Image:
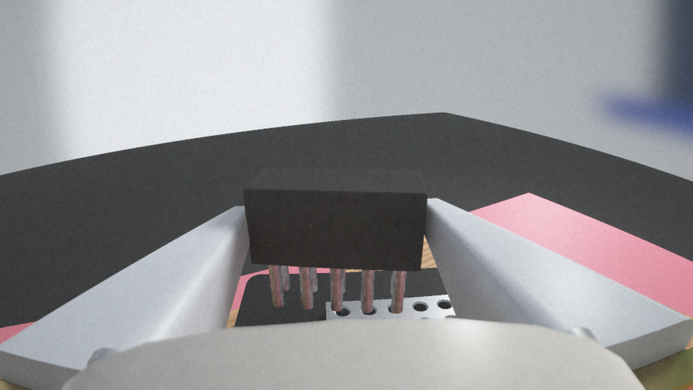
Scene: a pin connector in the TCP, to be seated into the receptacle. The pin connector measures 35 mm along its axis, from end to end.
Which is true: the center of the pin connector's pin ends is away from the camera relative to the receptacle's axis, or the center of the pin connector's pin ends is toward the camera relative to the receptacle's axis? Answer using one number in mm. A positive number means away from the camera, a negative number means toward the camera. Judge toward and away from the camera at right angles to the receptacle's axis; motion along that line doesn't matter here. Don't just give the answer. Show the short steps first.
Leading end at (338, 299), receptacle at (397, 316)
Gap along the axis ≈ 8.7 mm
Pushed straight in, it lands at (338, 322)
Its miss has a component of 8.4 px toward the camera
Scale that way ≈ 2.15 px/mm
Offset = 8.4 / 2.15 = 3.9 mm
Answer: -3.9

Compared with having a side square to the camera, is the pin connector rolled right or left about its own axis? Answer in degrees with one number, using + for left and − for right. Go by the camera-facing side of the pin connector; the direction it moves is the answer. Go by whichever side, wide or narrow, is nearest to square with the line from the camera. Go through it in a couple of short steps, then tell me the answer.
Across its leading end, its midline runs from (276, 295) to (401, 301)
Square to the camera, that would run from (275, 299) to (401, 297)
So it's rolled about 6° left
Answer: 6

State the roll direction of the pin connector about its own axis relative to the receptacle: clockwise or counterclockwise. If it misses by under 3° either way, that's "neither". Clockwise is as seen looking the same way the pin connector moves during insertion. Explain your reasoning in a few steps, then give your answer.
Across its leading end, its midline runs from (276, 295) to (401, 301)
Matched to the receptacle, that would run from (275, 300) to (400, 295)
So it's rolled about 8° clockwise
Answer: clockwise

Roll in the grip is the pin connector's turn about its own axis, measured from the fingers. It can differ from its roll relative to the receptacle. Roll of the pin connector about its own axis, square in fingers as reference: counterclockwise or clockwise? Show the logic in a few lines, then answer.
Across its leading end, its midline runs from (276, 295) to (401, 301)
Square in the fingers, that would run from (275, 299) to (400, 296)
So it's rolled about 7° clockwise
Answer: clockwise

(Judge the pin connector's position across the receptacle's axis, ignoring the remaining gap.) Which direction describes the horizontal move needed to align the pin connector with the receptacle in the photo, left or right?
Right

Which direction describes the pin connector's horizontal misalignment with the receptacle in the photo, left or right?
Left
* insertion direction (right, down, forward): [0.00, 0.93, 0.36]
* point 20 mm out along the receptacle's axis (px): (402, 259)
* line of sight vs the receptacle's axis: 51°
